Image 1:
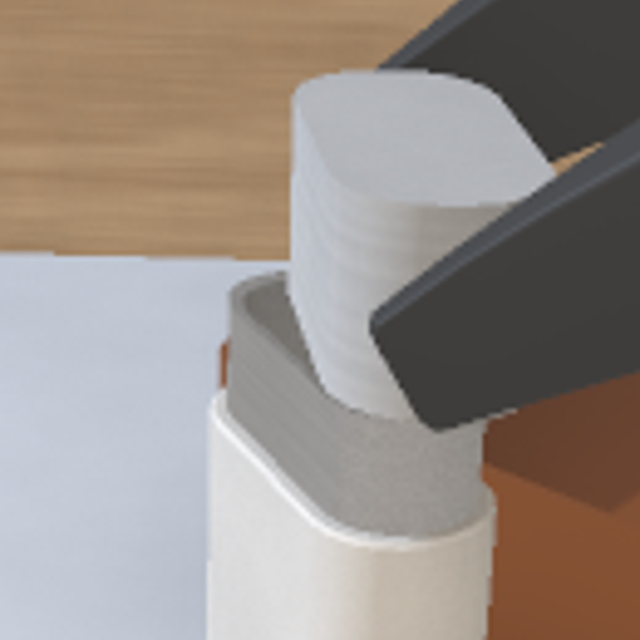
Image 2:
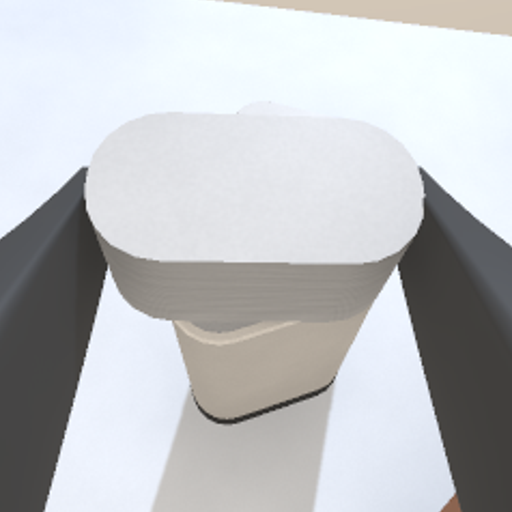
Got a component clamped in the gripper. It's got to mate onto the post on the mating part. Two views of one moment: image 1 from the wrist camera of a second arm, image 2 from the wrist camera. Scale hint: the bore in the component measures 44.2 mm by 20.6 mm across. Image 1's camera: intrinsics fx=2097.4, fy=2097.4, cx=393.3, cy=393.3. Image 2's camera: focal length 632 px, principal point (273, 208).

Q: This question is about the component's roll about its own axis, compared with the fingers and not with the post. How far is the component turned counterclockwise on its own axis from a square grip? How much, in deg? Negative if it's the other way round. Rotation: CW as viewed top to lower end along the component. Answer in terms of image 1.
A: 0

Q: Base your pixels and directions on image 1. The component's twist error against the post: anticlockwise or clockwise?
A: The twist error is clockwise.

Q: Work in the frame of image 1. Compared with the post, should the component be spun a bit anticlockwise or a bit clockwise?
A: anticlockwise

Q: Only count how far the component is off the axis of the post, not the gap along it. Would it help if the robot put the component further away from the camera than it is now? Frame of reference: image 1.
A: Yes

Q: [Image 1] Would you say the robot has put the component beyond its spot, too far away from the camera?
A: No

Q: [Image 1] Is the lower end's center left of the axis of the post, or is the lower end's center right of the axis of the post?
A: right

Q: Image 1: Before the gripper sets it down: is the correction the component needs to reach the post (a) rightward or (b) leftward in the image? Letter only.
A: b

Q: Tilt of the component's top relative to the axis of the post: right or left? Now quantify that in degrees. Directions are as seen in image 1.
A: 0°

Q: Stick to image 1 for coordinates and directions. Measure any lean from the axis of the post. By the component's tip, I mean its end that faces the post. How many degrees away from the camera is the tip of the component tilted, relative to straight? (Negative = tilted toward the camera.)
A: -2°

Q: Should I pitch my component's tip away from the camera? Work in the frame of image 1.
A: Yes.
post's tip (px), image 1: (352, 338)
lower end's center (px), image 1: (407, 334)
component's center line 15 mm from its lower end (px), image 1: (413, 213)
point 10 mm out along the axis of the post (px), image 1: (356, 261)
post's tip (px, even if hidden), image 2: (283, 237)
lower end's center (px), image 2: (250, 255)
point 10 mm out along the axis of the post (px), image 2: (286, 211)
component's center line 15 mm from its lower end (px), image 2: (254, 215)
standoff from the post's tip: 3.2 mm
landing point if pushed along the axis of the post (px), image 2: (250, 263)
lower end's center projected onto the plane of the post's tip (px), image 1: (405, 359)
